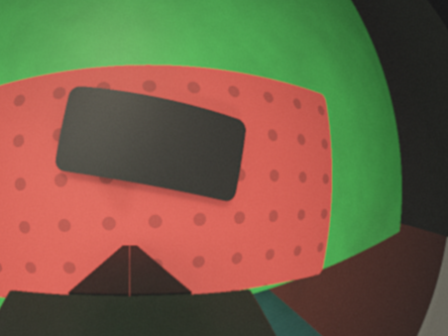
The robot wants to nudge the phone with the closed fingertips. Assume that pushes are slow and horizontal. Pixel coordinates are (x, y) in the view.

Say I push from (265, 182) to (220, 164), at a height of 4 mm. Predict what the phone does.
It slides along with almost no turn.
